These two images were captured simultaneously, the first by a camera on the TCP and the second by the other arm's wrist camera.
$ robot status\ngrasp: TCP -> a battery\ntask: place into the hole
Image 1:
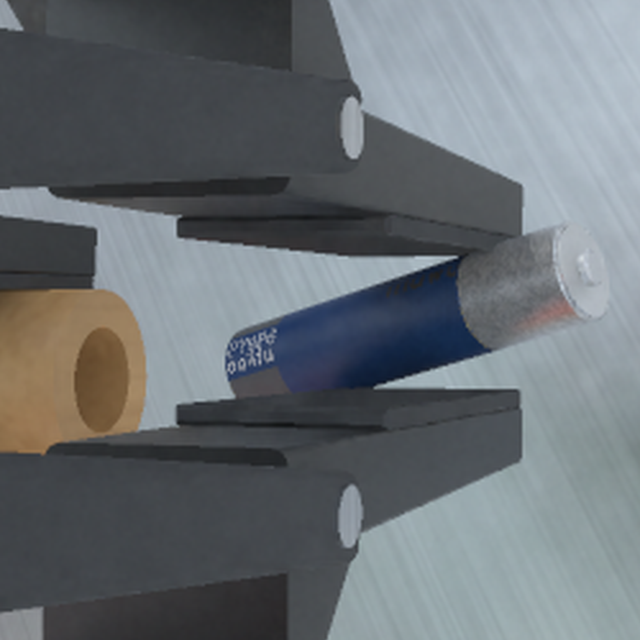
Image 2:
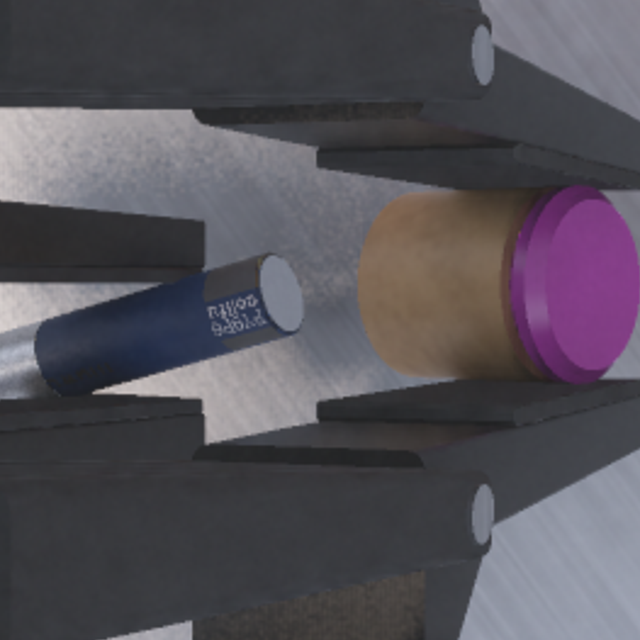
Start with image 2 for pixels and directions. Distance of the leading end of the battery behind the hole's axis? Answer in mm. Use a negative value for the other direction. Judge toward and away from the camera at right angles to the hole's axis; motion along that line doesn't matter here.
-2

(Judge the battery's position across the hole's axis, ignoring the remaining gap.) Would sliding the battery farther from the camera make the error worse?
No

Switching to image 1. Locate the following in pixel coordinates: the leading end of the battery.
[255, 373]

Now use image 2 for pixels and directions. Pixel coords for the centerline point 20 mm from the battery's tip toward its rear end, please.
[143, 334]

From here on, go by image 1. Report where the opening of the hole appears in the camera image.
[102, 379]

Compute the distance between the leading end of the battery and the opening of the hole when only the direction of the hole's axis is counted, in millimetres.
20

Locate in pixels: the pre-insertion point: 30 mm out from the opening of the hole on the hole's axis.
[340, 383]

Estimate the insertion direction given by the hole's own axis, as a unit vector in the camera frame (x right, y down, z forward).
[-0.96, 0.00, 0.27]

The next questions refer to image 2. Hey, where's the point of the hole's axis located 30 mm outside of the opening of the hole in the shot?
[235, 284]

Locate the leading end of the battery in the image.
[282, 293]

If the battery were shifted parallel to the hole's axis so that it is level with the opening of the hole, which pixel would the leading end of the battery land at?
[411, 293]

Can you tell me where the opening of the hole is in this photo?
[420, 284]

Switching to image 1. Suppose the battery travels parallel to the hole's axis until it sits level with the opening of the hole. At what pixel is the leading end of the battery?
[95, 371]

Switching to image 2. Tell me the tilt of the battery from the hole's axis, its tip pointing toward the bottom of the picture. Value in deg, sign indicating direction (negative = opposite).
-15

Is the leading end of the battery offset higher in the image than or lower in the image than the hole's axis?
Lower

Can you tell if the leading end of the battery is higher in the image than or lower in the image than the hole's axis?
Lower

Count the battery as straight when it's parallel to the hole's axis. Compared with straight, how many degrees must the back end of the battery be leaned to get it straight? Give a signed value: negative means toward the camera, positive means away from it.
+16°

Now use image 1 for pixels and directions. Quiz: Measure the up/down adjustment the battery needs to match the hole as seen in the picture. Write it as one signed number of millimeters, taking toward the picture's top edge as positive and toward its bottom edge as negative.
-1 mm

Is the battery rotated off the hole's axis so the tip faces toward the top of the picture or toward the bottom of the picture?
Down

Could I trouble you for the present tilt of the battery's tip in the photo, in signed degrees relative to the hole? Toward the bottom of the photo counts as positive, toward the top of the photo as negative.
+14°
